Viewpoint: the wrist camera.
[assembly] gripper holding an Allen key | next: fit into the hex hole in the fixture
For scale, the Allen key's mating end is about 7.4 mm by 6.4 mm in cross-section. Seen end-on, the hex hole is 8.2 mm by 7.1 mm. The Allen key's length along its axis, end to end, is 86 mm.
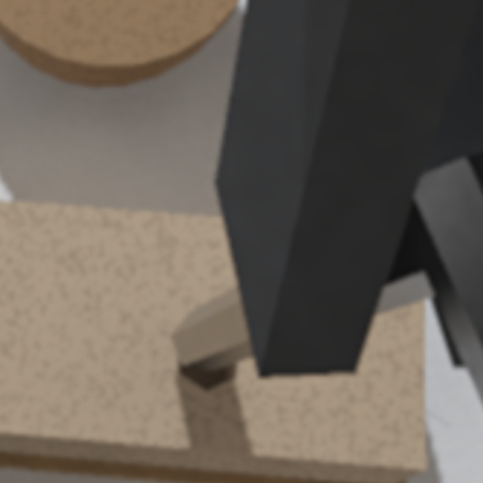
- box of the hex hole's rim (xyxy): [177, 326, 238, 389]

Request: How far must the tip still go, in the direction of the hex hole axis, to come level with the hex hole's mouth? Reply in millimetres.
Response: Hard to tell from nearly end-on: about 0 to 14 mm. A look from the side would settle it.

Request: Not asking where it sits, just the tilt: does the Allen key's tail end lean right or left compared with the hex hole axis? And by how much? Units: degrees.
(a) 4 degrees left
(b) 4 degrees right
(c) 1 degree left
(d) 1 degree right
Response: b

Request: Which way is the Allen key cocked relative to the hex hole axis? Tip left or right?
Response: left
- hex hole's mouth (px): (208, 357)
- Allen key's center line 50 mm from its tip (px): (321, 287)

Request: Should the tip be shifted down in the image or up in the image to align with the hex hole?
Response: down

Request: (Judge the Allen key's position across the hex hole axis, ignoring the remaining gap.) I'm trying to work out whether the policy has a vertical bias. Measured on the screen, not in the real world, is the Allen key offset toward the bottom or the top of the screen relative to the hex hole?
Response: Top
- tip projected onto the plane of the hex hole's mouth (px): (197, 346)
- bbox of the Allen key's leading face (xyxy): [174, 317, 225, 366]
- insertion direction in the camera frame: [0.03, 0.30, 0.95]
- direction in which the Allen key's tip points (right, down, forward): [-0.03, 0.17, 0.99]

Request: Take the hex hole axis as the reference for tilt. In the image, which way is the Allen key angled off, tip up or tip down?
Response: Tip up

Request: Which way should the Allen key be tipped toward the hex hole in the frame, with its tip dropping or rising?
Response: dropping
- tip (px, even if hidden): (200, 341)
